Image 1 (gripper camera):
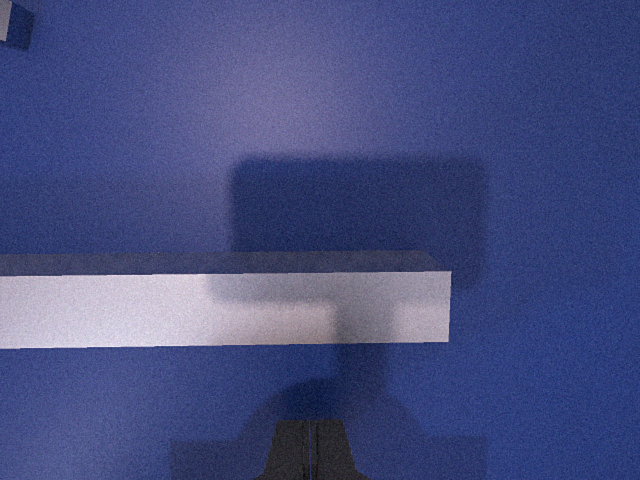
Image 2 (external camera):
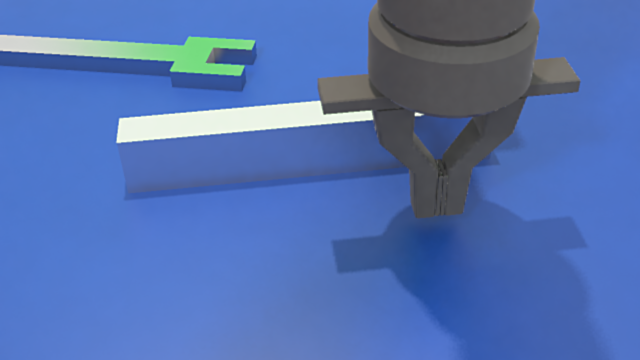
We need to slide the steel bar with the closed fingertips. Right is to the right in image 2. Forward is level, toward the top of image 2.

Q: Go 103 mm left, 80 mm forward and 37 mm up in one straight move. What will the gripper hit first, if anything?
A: The steel bar
